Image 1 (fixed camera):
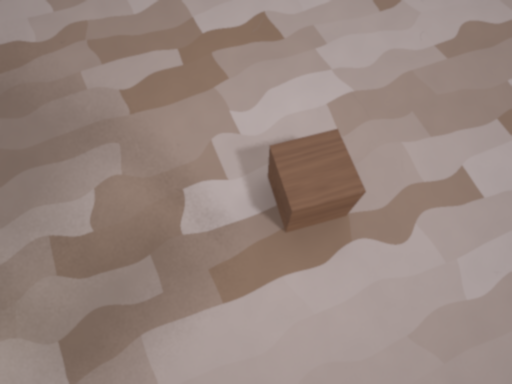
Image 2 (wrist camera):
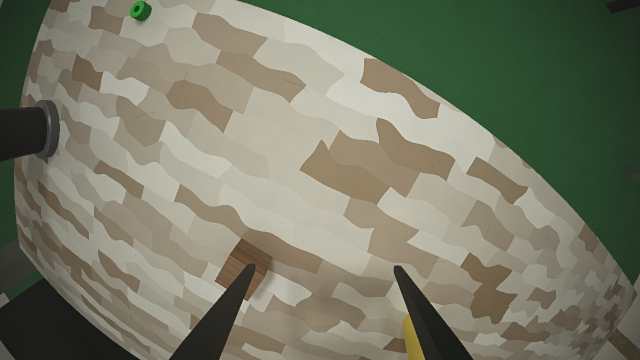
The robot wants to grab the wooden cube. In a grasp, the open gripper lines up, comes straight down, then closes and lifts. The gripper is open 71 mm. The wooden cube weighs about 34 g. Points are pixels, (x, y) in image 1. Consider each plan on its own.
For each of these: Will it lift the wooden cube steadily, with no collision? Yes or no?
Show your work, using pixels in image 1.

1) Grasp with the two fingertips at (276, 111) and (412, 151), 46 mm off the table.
Way in: clear.
Between the pads: nothing. They close 7 mm short of it.
Answer: No

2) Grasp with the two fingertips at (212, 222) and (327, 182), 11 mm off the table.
Way in: a finger hits the wooden cube at (336, 158).
Answer: No

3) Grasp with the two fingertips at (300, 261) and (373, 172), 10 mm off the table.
Way in: clear.
The fingers overlap it by 29 mm from their tips.
They meet a corner or a slope.
That's too steep for friction to hold.
Answer: No

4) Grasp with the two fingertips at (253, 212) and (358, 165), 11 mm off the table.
Way in: clear.
The fingers overlap it by 28 mm from their tips.
Width at the pads: 39 mm
Once gripped, the pads press on it about 10° from head-on.
Weight: about 34 g
Center of mass: (310, 183), 2 mm horizontally from the middle of where it's gripped
The pads can hold that.
Answer: Yes

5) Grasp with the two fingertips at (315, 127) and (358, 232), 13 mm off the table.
Way in: clear.
The fingers overlap it by 25 mm from their tips.
Width at the pads: 37 mm
Once gripped, the pads press on it head-on.
Weight: about 34 g
Center of mass: (310, 183), 19 mm horizontally from the middle of where it's gripped
The pads can hold that.
Answer: Yes

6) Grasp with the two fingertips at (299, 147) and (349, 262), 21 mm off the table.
Way in: clear.
The fingers overlap it by 18 mm from their tips.
Width at the pads: 37 mm
Once gripped, the pads press on it head-on.
Weight: about 34 g
Center of mass: (310, 183), 2 mm horizontally from the middle of where it's gripped
The pads can hold that.
Answer: Yes

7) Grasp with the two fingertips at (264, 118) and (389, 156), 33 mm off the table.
Way in: clear.
The fingers overlap it by 5 mm from their tips.
They meet a corner or a slope.
That's too steep for friction to hold.
Answer: No

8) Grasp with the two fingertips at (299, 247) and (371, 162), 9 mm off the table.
Way in: clear.
The fingers overlap it by 29 mm from their tips.
They meet a corner or a slope.
That's too steep for friction to hold.
Answer: No
